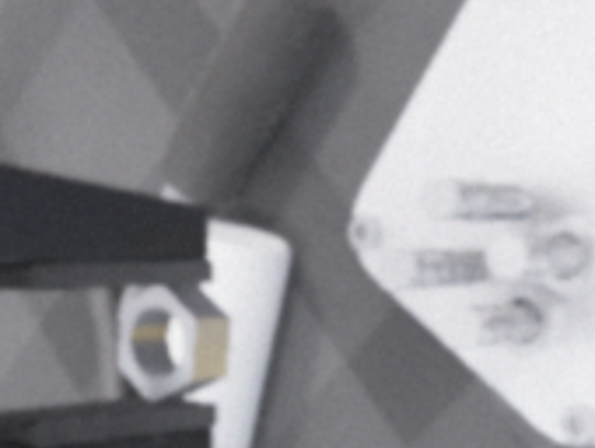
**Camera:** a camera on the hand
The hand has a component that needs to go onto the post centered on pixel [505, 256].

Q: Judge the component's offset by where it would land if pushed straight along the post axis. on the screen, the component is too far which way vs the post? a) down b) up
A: a
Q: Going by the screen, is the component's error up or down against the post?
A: The error is down on the screen.
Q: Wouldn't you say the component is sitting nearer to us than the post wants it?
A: No
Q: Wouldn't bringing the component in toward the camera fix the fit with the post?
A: Yes
